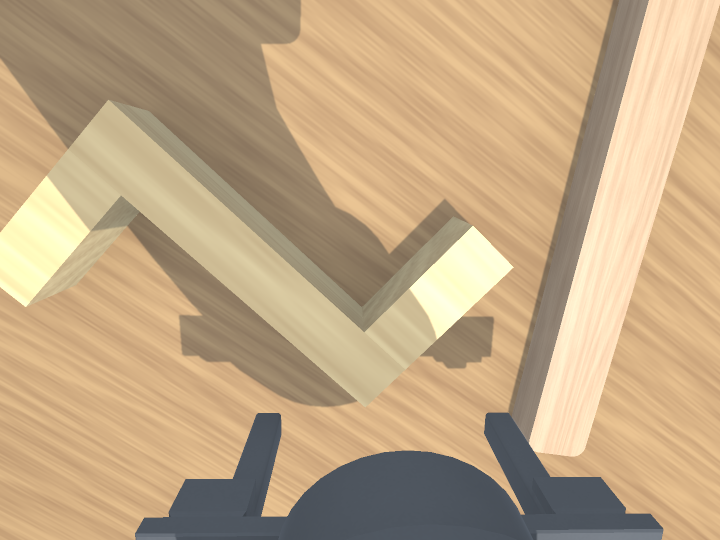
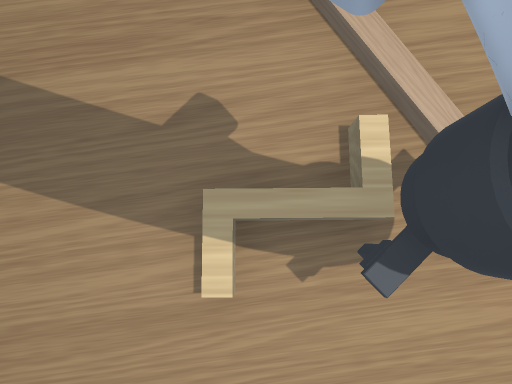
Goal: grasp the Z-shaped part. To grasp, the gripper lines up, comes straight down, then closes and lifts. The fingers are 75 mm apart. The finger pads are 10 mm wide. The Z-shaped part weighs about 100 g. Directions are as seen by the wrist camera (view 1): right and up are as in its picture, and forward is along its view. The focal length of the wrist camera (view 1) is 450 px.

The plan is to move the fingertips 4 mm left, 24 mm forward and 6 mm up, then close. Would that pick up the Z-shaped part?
No.

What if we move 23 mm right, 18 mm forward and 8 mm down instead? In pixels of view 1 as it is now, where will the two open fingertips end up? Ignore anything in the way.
(345, 428) and (526, 427)
